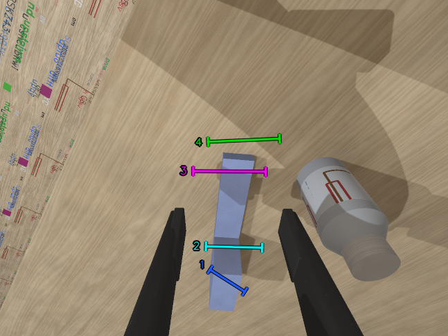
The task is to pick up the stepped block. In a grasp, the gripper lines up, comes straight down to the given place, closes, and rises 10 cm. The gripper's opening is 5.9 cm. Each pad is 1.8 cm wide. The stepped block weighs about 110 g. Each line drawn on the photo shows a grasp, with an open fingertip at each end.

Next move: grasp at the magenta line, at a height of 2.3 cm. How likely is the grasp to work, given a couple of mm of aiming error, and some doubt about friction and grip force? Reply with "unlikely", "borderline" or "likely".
unlikely
